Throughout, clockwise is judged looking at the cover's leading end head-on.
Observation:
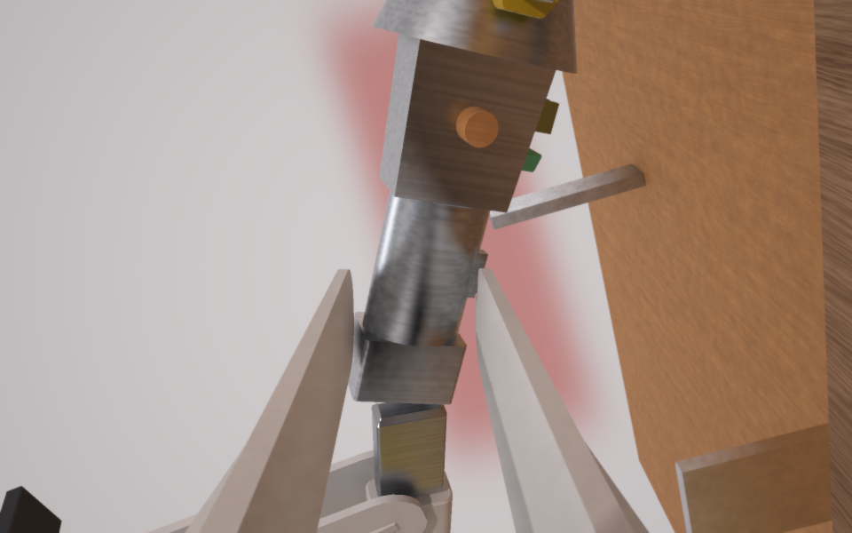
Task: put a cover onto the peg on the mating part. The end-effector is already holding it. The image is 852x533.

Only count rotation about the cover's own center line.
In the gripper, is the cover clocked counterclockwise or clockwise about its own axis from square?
clockwise
